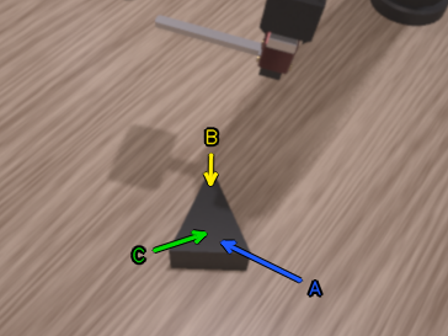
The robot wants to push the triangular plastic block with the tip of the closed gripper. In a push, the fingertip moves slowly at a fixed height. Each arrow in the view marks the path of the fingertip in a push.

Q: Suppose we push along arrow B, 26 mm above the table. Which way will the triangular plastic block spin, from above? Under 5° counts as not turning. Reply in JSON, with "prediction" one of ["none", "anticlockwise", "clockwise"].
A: {"prediction": "none"}
